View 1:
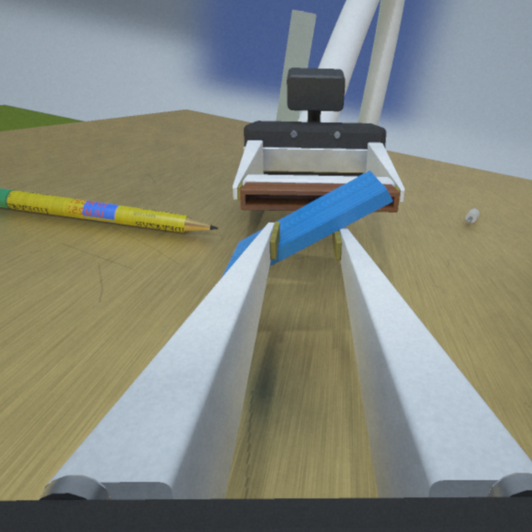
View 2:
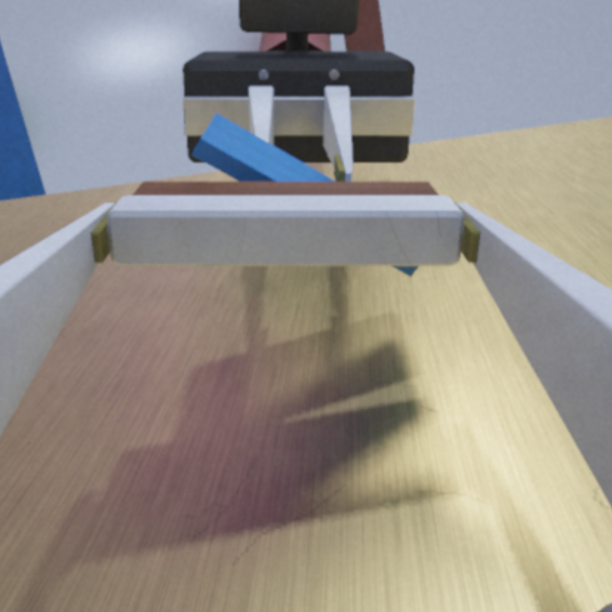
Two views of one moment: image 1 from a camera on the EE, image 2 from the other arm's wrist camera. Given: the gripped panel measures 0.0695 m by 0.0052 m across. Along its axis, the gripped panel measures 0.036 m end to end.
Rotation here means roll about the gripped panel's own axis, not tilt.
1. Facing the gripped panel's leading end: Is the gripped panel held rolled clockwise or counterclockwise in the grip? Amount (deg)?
Clockwise, 31°
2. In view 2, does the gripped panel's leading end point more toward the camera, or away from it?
Toward
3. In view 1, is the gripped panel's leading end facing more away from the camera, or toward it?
Away
